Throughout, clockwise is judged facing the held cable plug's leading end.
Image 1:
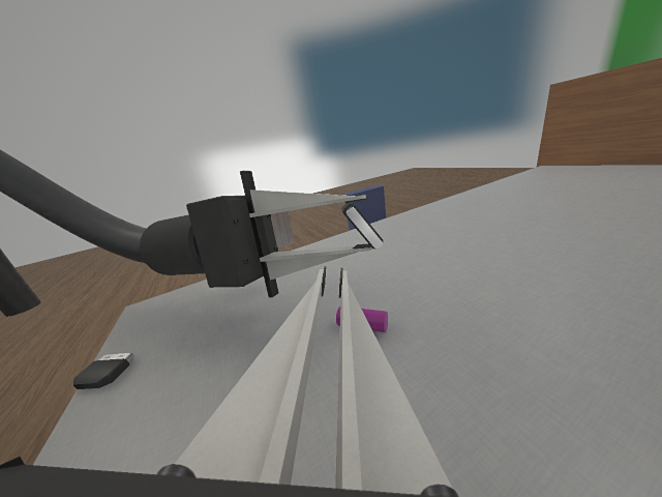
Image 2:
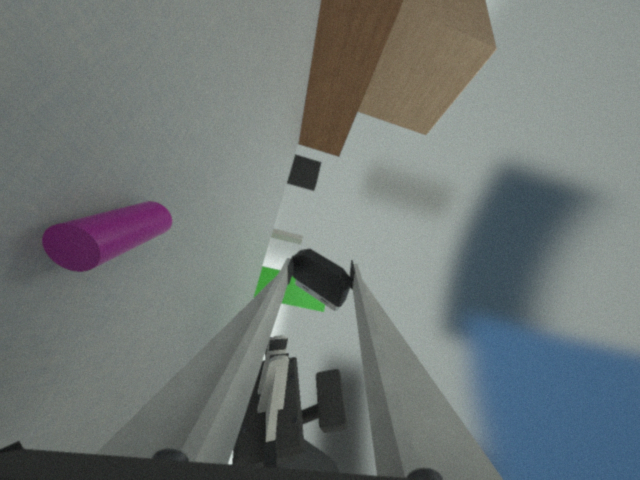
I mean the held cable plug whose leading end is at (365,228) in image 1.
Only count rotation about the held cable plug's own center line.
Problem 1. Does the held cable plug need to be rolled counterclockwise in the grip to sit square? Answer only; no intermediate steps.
no
